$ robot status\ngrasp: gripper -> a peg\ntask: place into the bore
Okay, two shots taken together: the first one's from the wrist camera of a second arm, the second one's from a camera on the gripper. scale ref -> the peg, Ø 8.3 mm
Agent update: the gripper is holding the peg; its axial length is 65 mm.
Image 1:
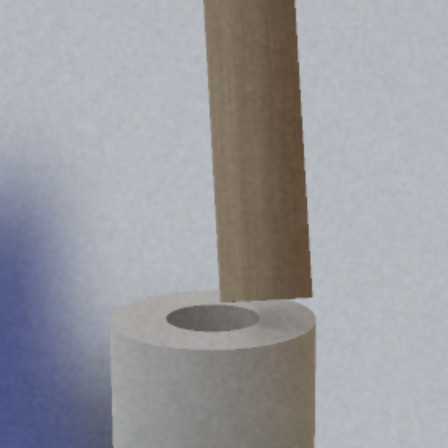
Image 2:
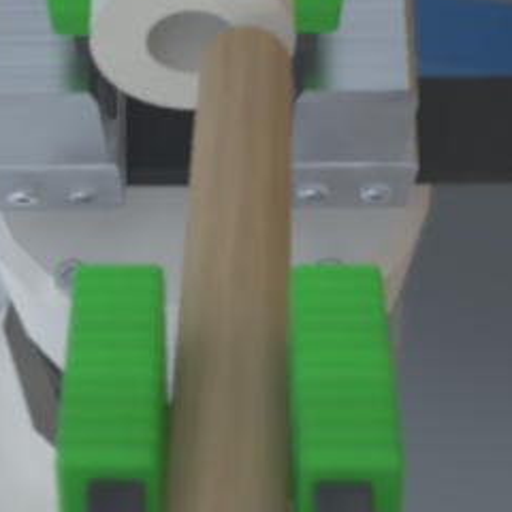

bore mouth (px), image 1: [212, 317]
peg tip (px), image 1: [266, 300]
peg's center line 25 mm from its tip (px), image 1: [250, 25]
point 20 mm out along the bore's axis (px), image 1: [211, 99]
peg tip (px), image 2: [245, 65]
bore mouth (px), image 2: [192, 42]
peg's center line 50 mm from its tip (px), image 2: [227, 467]
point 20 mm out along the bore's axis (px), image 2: [192, 219]
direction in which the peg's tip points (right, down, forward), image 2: [0.07, -0.48, 0.87]
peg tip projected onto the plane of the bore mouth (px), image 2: [245, 49]
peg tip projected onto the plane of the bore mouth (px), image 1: [266, 320]
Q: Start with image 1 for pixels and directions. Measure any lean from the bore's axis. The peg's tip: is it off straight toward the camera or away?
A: Toward, by 16.3°.
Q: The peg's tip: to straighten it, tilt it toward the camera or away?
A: Away, by 16.3°.
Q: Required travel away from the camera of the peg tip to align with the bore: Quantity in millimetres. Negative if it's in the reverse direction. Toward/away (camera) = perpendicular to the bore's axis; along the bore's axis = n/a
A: 0.9
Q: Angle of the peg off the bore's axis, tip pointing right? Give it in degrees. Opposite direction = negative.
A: 3.1
